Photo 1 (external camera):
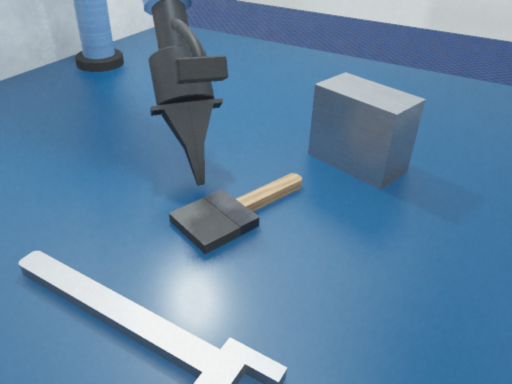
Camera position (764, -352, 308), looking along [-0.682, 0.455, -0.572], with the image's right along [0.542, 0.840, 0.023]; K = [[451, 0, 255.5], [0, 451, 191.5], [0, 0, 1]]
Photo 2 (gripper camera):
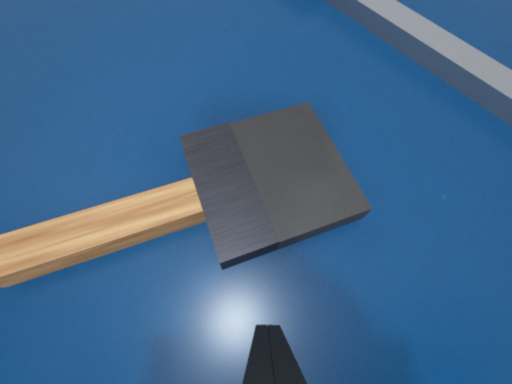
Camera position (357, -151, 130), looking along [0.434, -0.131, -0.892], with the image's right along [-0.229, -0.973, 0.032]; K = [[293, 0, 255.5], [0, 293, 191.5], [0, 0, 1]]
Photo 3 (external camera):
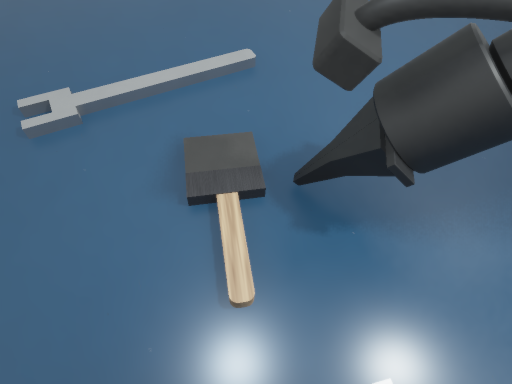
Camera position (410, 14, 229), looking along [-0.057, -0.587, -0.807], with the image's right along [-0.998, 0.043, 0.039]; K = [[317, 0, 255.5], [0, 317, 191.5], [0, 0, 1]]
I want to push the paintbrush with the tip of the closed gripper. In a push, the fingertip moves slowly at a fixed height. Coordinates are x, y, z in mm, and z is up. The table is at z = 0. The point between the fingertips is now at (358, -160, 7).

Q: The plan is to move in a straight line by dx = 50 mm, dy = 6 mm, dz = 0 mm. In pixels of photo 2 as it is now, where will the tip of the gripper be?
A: (227, 214)

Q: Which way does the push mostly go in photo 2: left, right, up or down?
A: up

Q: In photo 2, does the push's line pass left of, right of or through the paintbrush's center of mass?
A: Through it

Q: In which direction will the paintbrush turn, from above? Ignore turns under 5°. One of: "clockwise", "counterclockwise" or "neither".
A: neither

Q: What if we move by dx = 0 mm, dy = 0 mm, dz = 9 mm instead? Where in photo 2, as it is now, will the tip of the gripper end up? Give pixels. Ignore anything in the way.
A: (269, 330)

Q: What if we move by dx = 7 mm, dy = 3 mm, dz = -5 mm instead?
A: (254, 314)
